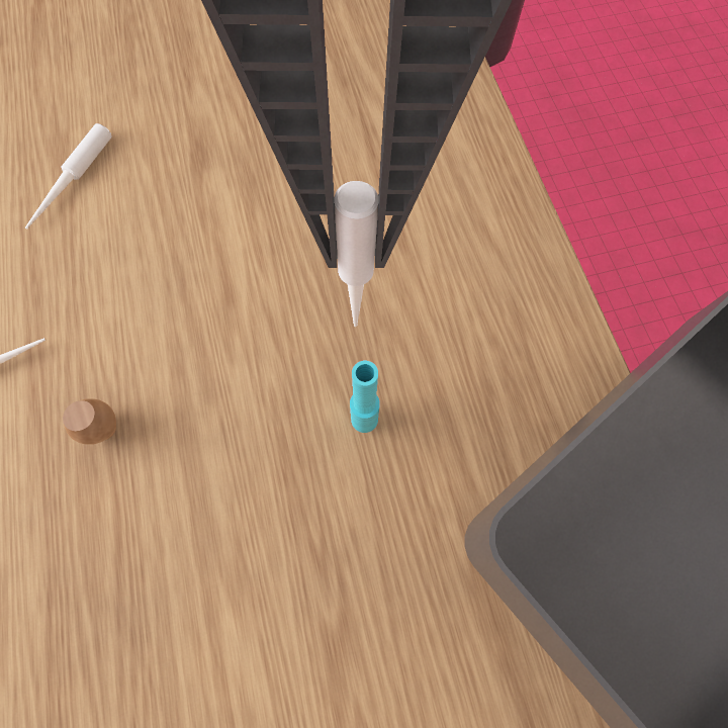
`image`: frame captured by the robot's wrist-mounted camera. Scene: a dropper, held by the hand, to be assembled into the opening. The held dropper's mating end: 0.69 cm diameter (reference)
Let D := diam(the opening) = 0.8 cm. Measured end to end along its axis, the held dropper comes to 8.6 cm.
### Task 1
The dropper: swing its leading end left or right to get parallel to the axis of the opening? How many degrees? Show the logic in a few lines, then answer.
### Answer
Leading end at (355, 325)
50 mm back along its center line: (355, 265)
If it were straight, that would be at (353, 263)
The difference has a component of 2.6 px right
At about 3.02 px/mm, that's 2.6 / 3.02 = 0.9 mm
Its rear end leans asin(0.9 / 50) = 1° that way, so its leading end points left
Final answer: 1° right
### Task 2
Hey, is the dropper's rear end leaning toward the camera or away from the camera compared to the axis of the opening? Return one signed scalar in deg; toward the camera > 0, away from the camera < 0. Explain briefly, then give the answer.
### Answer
If it were straight, the dropper would be seen about 24° from end-on
It's seen about 23° from end-on
Its rear end leans 24 - 23 = 1° toward the camera, so its leading end points away from the camera
Final answer: +1
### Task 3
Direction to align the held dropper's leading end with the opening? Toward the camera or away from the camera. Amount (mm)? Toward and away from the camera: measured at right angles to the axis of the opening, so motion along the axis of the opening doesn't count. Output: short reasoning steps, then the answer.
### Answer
Leading end at (355, 325), opening at (365, 373)
Gap along the axis ≈ 6.3 mm
Pushed straight in, it lands at (355, 331)
Its miss has a component of 41.8 px away from the camera
Scale that way ≈ 2.19 px/mm
Offset = 41.8 / 2.19 = 19.1 mm
Final answer: 19.1 mm toward
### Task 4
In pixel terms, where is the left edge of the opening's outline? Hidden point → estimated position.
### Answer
(355, 373)
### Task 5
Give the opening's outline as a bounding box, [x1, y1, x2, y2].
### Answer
[355, 364, 374, 381]
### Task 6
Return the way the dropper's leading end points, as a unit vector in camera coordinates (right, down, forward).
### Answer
[-0.02, 0.32, 0.95]
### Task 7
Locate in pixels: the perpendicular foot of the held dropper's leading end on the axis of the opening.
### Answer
(365, 367)
